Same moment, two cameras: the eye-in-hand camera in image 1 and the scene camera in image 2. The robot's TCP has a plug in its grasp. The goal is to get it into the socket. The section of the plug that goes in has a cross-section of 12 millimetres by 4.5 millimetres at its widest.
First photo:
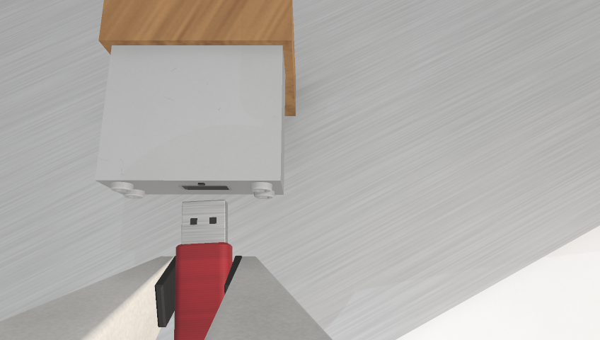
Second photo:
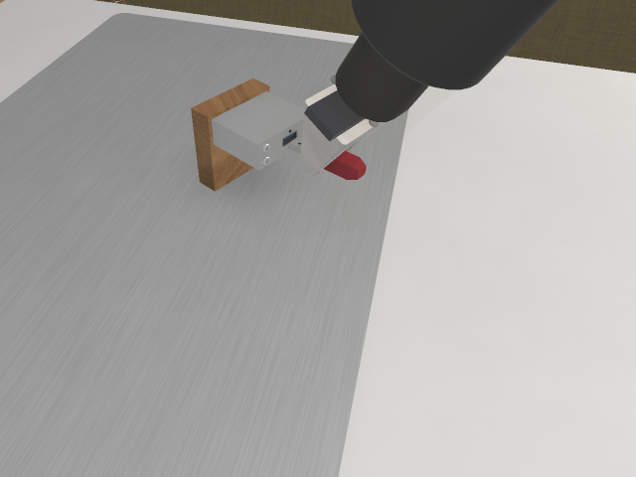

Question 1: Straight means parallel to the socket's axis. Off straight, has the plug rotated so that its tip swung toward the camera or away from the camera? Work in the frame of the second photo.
Toward the camera
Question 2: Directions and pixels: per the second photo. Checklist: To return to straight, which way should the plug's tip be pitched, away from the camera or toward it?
The tip should be pitched 2° away from the camera.
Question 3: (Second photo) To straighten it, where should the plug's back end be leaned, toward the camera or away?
It should be leaned toward the camera.
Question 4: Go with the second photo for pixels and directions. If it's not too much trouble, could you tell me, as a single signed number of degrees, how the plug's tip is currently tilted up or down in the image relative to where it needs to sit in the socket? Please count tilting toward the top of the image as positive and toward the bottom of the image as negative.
-2°
